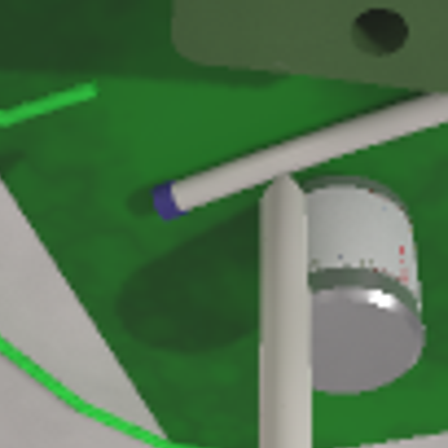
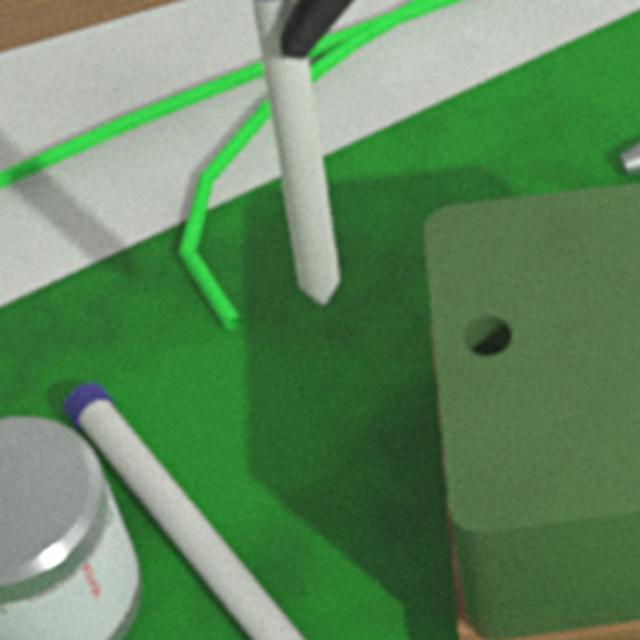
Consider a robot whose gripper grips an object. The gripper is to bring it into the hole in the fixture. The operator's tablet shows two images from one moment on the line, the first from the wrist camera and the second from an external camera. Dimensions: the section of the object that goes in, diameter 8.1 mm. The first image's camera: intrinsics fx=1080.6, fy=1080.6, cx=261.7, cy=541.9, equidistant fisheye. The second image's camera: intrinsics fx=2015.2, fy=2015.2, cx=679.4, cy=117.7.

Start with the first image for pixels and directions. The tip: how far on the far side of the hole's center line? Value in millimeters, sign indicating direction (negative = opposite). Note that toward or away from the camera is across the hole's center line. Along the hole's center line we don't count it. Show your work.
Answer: The first image: tip at (283, 176), hole at (379, 32)
The second image: tip at (322, 300), hole at (488, 336)
Let g be the gap along the axis, d the offset away from the first image's camera, and s the offset to the right in the first image
s ≈ -18.7 mm
In the first image it looks 25.7 mm out along the axis: 0.53 g + 0.84 d + 0.08 s = 25.7
In the second image it looks 11.7 mm out along the axis: 0.58 g - 0.16 d - 0.8 s = 11.7
Solving: g = 2.8 mm, d = 30.6 mm
Answer: 30.6

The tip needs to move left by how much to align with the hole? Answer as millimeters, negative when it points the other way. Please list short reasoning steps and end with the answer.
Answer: Tip at (283, 176), hole at (379, 32)
Gap along the axis ≈ 3.0 mm
Pushed straight in, it lands at (283, 167)
Its miss has a component of 102.1 px left
Scale that way ≈ 5.46 px/mm
Offset = 102.1 / 5.46 = 18.7 mm
Answer: -18.7

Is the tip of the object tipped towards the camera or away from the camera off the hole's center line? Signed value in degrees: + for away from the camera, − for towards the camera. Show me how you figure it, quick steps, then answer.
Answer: Tip at (283, 176)
50 mm back along its center line: (285, 367)
If it were straight, that would be at (283, 374)
The difference has a component of 6.8 px towards the camera
At about 4.02 px/mm, that's 6.8 / 4.02 = 1.7 mm
Its back end leans asin(1.7 / 50) = 2° that way, so its tip points away from the camera
Answer: 2
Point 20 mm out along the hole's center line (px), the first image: (387, 96)
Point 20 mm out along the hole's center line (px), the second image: (481, 278)
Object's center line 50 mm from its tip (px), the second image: (298, 144)
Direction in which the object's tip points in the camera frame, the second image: [-0.04, 0.66, 0.75]
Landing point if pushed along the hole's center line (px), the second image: (324, 308)

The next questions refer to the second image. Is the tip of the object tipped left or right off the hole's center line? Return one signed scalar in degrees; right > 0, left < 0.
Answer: -2
